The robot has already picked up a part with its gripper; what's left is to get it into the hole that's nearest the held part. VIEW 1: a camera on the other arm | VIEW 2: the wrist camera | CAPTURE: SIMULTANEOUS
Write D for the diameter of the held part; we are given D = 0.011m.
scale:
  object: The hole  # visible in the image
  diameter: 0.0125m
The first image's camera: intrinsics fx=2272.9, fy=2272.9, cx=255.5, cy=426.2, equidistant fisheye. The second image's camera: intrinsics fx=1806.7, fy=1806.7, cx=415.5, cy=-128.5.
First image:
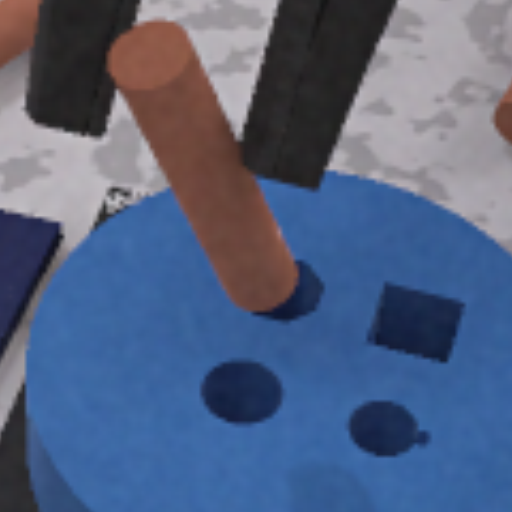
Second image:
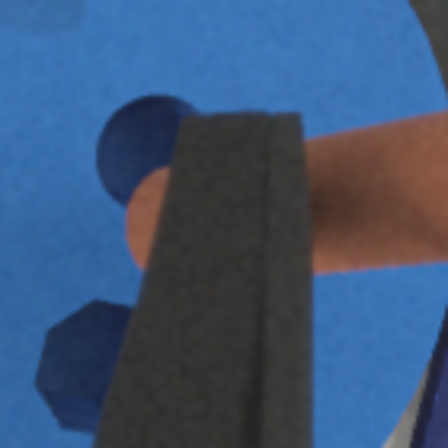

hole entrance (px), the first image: (242, 391)
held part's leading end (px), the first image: (261, 279)
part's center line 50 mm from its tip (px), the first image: (162, 81)
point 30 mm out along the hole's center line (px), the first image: (255, 259)
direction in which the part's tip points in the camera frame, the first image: [0.25, 0.45, 0.86]
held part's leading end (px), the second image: (179, 226)
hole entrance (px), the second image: (156, 154)
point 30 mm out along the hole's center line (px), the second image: (213, 187)
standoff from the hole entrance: 20.8 mm
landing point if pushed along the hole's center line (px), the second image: (143, 199)
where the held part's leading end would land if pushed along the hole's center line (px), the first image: (251, 369)
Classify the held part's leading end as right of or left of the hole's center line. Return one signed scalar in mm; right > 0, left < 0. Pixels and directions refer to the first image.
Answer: +1.1
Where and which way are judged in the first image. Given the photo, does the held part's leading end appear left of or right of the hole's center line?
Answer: right
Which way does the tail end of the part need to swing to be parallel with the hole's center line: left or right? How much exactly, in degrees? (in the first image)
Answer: right, 17.6°
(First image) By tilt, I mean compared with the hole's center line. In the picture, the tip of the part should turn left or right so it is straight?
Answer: left
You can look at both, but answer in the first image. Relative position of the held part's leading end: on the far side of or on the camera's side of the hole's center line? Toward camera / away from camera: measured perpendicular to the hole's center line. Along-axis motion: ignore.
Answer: far side
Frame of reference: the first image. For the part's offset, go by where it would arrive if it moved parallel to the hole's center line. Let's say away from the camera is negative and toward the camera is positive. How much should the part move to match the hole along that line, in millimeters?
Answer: +4.5 mm
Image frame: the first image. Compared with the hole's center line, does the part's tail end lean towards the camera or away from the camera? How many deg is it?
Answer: towards, 11.7°
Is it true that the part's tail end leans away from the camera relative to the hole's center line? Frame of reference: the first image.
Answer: no
